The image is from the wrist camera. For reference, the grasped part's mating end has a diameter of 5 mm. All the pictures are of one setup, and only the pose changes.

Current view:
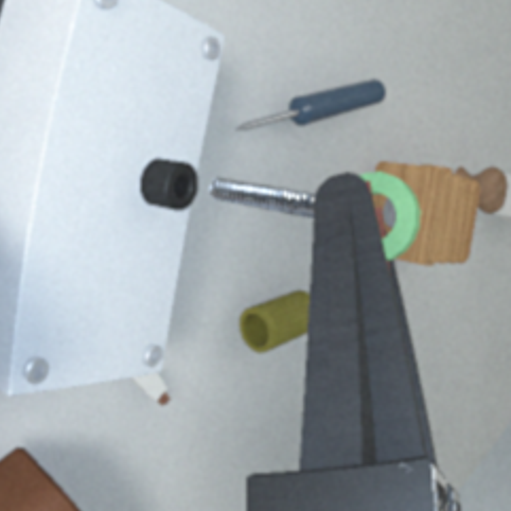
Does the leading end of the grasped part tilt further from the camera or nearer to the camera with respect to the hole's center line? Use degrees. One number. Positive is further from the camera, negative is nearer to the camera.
0

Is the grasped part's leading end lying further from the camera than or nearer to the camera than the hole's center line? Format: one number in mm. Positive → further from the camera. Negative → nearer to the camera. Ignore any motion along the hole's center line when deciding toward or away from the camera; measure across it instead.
+2

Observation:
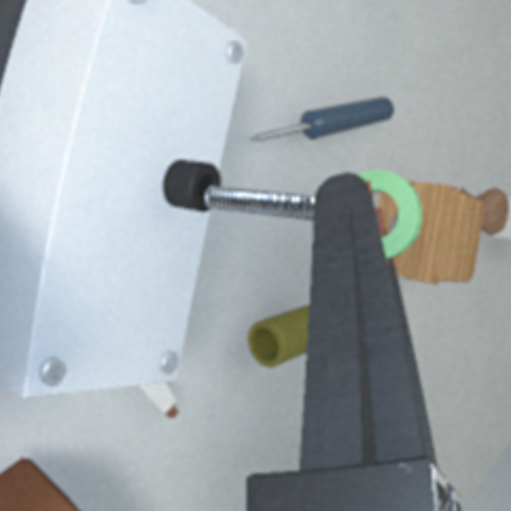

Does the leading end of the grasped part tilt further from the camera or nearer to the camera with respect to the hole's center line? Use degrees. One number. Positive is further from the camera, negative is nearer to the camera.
-2

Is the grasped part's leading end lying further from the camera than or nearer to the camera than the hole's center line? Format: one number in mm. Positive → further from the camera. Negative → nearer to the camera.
-1

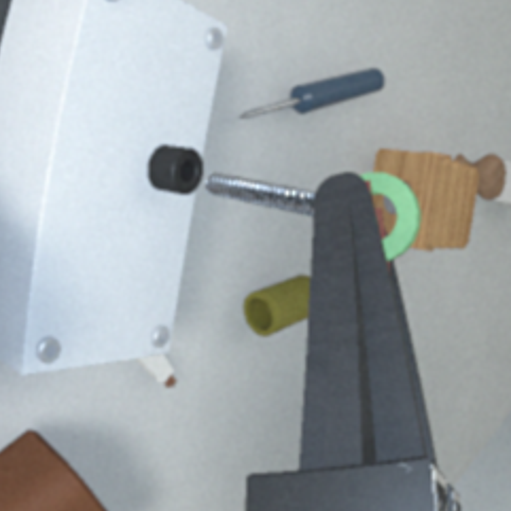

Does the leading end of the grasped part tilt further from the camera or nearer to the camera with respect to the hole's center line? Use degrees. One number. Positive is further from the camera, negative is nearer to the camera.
-3

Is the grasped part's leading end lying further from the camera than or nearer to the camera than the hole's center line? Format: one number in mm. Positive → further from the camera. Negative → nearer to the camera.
-4

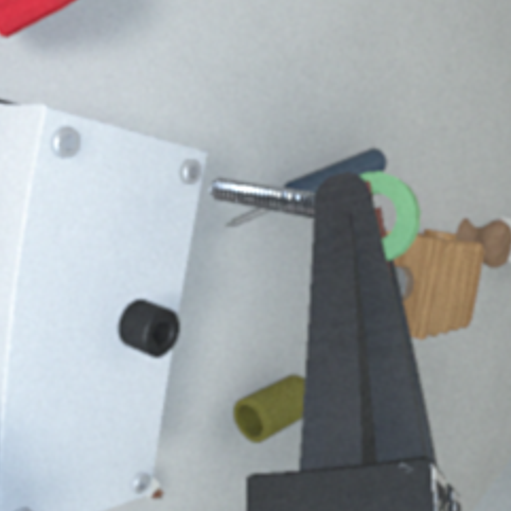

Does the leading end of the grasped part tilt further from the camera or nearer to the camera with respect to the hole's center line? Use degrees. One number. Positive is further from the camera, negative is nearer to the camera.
-1

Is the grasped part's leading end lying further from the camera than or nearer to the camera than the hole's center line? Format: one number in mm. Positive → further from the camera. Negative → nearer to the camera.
+3
